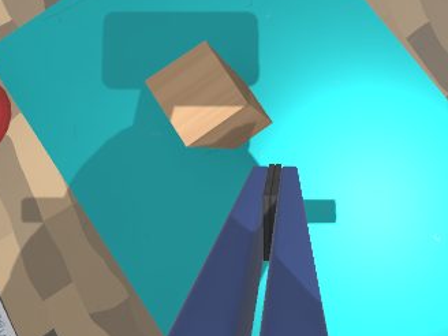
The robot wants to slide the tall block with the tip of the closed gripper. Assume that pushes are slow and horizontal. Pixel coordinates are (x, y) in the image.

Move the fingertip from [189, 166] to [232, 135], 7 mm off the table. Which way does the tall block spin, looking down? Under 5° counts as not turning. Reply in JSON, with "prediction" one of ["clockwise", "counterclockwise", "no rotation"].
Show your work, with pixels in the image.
In the image, it goes mostly right.
The center of mass is at [224, 106]. Projected to the push's height, it's at [239, 114].
The push's line passes below the center of mass.
Pushing right, below the center of mass, turns it counterclockwise.
Answer: {"prediction": "counterclockwise"}
